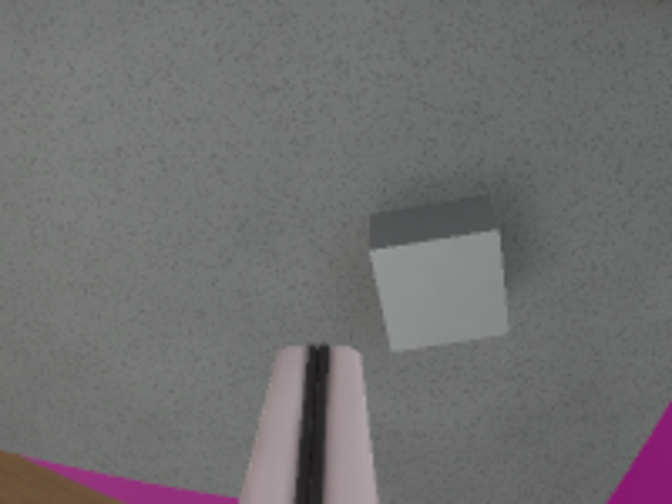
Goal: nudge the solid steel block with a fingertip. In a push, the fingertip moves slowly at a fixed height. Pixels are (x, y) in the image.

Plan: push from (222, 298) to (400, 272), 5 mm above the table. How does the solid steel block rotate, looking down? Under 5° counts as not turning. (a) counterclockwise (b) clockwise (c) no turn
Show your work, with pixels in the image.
In the image, it goes mostly right.
The center of mass is at (439, 275). Projected to the push's height, it's at (438, 266).
The push's line passes through the center of mass.
Pushing right, through the center of mass, slides it with almost no turn.
Answer: c
